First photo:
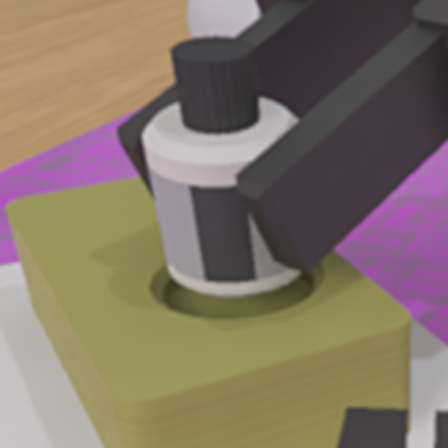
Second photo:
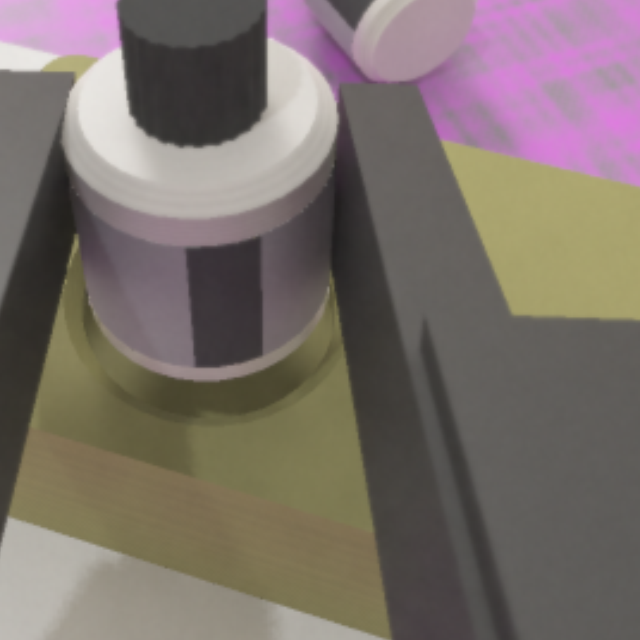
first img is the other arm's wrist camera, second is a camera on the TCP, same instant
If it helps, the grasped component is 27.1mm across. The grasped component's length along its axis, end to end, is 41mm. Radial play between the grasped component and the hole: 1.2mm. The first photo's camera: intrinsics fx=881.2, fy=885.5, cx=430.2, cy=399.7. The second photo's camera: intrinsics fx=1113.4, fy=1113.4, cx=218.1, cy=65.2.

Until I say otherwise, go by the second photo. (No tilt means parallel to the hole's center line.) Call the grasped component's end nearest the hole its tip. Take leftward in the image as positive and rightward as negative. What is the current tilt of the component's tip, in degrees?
-4°
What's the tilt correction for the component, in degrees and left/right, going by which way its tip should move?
4° left
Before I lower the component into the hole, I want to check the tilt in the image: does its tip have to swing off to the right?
No
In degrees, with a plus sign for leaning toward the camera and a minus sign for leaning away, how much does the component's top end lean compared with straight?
-4°
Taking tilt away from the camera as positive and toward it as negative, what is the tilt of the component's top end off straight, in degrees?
+4°
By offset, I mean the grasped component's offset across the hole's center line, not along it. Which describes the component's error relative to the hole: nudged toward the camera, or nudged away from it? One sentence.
It's nudged toward the camera.
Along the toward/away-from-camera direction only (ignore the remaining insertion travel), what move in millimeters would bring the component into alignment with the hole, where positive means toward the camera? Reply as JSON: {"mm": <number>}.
{"mm": -1.0}
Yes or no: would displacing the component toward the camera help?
No
